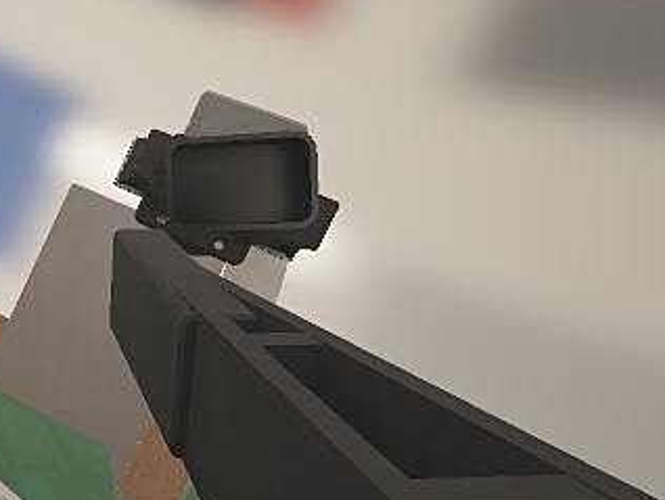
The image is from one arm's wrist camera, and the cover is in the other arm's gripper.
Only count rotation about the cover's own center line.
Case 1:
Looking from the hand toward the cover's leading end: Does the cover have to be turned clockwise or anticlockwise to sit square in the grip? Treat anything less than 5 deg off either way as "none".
Anticlockwise
